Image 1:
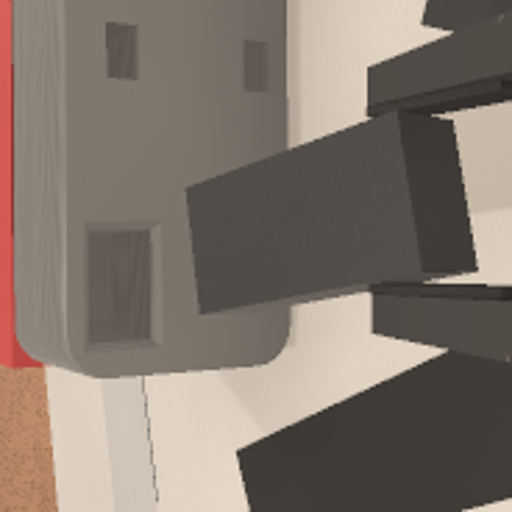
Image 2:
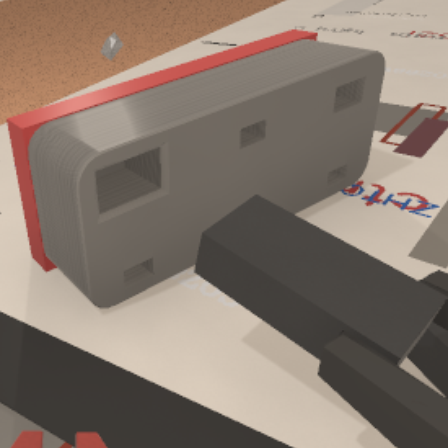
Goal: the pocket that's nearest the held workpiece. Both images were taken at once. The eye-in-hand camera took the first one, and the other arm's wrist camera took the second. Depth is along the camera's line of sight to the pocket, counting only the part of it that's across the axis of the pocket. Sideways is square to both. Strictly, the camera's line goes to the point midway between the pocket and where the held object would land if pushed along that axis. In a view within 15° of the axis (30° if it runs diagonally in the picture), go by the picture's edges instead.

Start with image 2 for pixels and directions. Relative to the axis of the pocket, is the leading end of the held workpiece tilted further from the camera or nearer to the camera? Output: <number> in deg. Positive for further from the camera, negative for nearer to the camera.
-14

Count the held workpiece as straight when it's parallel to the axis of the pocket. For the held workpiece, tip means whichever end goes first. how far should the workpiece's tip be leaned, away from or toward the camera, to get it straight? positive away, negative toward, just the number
+14°

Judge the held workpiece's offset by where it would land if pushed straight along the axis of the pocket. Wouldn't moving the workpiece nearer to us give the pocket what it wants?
Yes

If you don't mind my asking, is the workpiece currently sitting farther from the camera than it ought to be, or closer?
farther
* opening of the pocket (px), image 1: (124, 285)
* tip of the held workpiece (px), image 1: (220, 251)
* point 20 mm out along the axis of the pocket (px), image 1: (163, 288)
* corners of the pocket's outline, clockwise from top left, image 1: (91, 229), (154, 229), (155, 340), (92, 344)
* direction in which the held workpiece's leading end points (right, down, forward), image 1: [-0.61, 0.20, 0.76]
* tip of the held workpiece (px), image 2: (225, 232)
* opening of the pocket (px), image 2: (133, 182)
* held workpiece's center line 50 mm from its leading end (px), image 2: (396, 337)
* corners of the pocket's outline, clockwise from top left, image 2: (98, 173), (164, 148), (165, 190), (102, 217)
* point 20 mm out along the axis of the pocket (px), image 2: (171, 205)
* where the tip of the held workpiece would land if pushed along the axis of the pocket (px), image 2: (152, 189)
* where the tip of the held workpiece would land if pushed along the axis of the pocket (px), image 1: (145, 252)

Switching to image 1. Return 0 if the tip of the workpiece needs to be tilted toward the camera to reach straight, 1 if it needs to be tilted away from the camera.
1

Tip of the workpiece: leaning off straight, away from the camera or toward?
Toward
